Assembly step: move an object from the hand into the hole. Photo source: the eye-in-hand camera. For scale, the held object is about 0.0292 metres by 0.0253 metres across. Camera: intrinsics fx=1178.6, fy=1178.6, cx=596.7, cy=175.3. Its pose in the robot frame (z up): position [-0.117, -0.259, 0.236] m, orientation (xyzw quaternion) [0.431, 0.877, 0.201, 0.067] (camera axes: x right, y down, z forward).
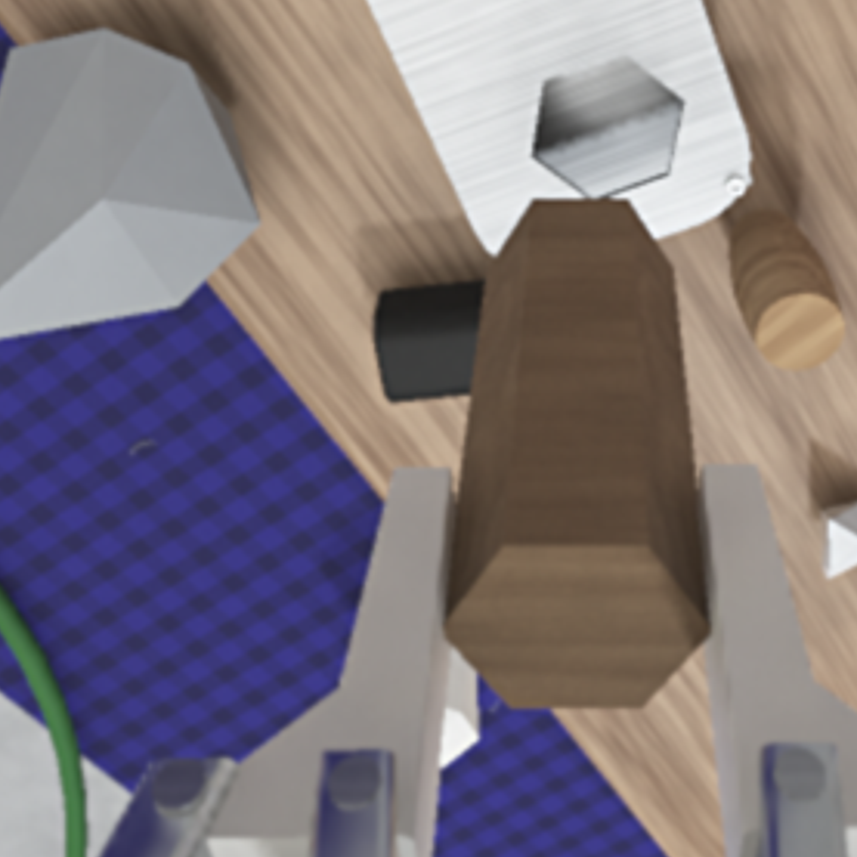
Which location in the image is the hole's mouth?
(607, 129)
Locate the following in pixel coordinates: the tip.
(580, 267)
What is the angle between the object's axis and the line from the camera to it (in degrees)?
34°
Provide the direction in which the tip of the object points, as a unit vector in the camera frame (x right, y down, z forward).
[-0.01, -0.49, 0.87]
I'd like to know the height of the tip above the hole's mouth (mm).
50 mm
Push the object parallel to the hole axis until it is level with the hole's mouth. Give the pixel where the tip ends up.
(569, 145)
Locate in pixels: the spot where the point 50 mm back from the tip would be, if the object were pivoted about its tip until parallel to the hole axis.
(598, 472)
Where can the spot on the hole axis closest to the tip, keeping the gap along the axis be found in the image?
(627, 248)
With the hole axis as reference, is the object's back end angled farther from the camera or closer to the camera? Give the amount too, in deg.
farther, 5°
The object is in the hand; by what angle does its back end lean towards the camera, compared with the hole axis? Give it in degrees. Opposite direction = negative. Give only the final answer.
-5
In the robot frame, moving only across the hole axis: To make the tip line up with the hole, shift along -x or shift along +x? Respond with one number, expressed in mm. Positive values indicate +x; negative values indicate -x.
-7
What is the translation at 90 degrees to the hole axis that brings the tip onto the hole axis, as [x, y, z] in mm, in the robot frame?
[-7.1, 3.7, 0.0]
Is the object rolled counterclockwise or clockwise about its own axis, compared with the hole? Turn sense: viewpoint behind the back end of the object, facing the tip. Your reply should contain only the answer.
clockwise
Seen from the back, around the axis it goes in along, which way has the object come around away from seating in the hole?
Clockwise
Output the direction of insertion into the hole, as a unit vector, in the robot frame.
[0.00, 0.00, -1.00]
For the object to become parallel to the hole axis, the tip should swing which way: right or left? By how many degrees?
left, 3°
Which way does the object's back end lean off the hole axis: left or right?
left
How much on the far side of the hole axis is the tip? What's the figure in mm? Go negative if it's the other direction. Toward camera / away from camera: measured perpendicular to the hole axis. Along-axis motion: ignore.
2
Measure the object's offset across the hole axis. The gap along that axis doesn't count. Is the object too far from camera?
Yes
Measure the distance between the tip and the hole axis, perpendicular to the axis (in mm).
8 mm
